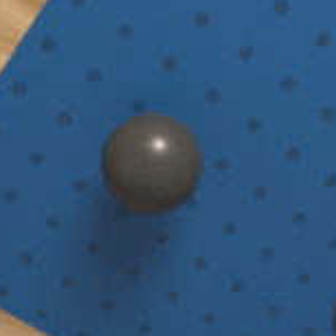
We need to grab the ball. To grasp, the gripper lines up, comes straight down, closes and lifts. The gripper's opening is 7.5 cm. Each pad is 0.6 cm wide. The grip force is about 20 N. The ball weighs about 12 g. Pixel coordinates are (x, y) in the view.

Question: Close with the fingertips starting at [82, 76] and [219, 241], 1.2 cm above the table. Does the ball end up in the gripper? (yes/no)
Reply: yes
